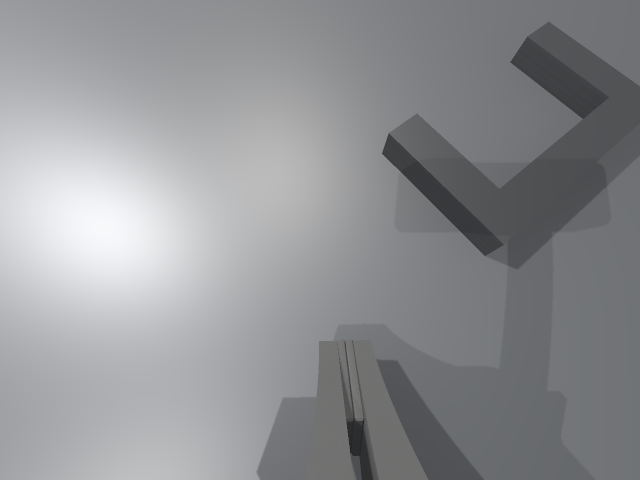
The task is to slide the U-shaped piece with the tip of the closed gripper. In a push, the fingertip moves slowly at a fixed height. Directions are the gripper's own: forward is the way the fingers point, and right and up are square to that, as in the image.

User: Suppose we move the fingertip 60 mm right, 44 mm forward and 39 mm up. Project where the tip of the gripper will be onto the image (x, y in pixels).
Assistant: [486, 198]

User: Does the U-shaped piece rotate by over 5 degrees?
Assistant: No.
